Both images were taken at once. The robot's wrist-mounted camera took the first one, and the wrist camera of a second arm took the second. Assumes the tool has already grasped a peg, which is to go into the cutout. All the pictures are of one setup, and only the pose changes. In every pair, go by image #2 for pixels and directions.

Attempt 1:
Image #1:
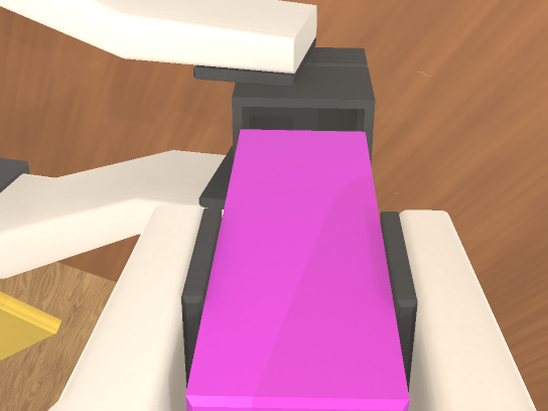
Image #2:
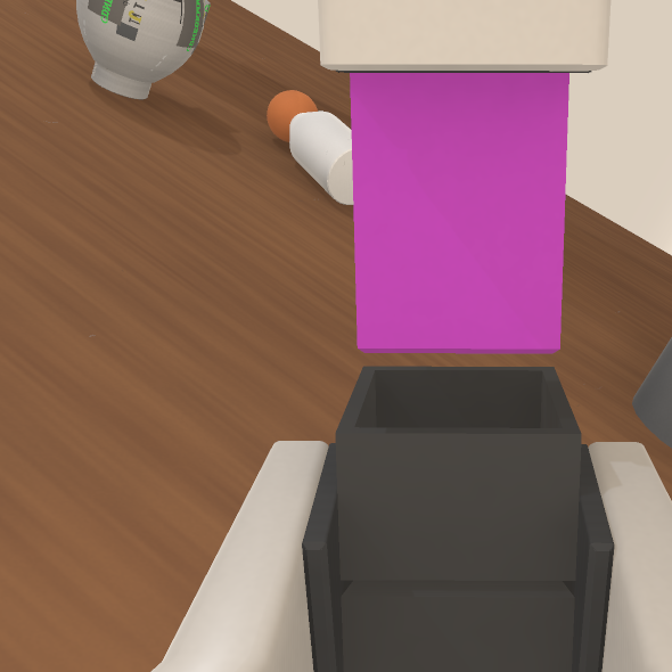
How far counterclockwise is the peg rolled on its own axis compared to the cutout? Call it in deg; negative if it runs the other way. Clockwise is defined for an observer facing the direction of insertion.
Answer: 0.0
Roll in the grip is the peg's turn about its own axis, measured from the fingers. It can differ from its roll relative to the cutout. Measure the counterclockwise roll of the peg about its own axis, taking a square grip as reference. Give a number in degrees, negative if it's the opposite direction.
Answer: 0.0

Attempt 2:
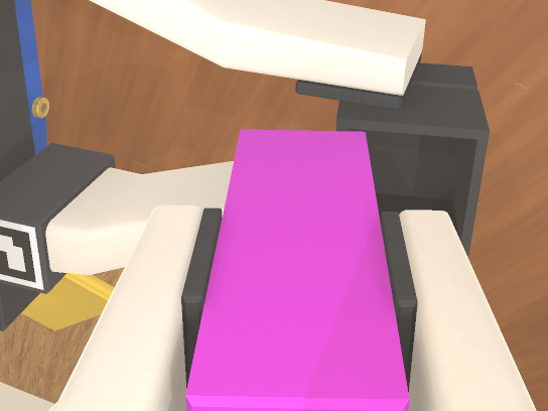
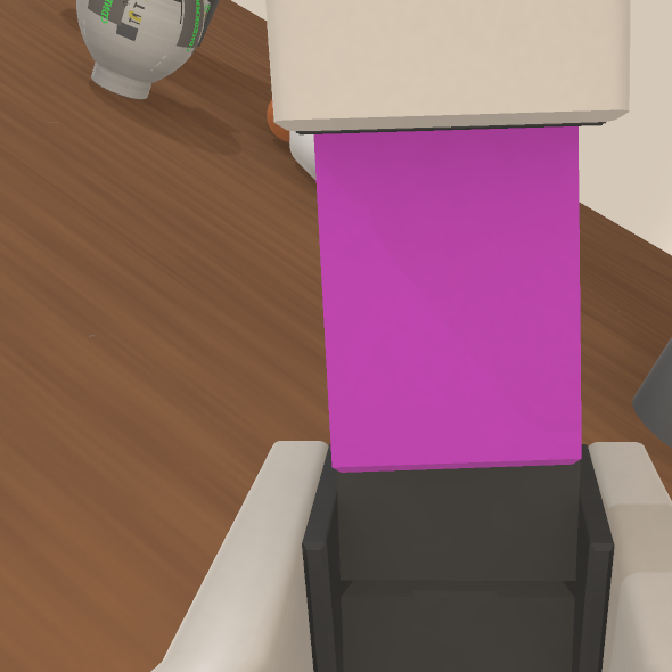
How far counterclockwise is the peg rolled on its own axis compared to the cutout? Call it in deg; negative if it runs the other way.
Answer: 1.3
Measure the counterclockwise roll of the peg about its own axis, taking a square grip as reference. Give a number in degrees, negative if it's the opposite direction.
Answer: 0.0

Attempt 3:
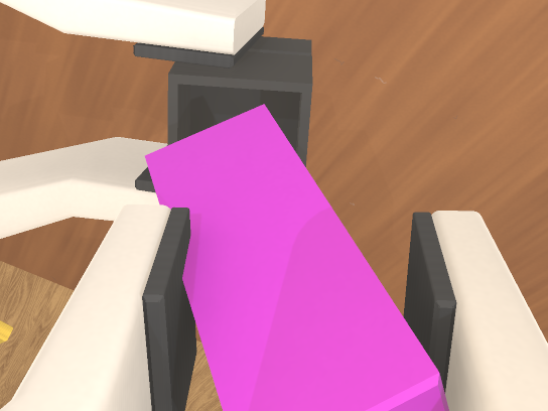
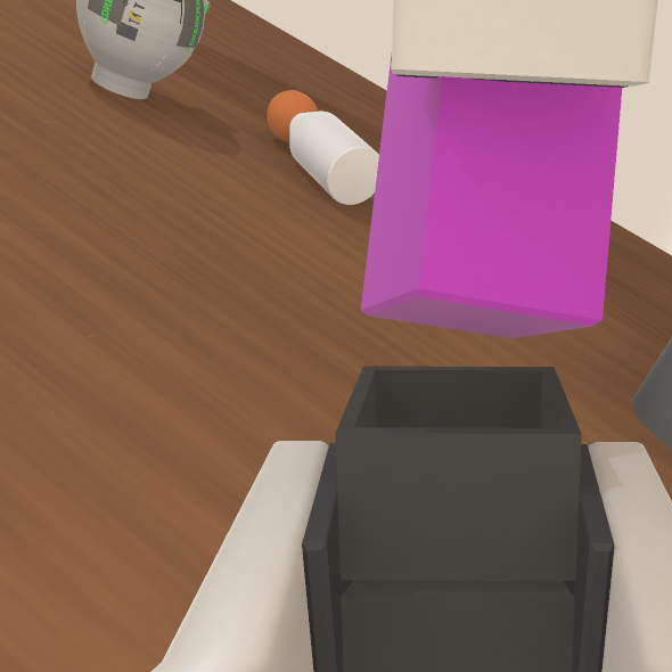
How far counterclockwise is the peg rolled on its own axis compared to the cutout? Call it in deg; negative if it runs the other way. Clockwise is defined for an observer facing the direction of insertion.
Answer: 21.4
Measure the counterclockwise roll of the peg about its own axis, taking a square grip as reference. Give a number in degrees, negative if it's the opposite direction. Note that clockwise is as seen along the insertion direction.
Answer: 17.1
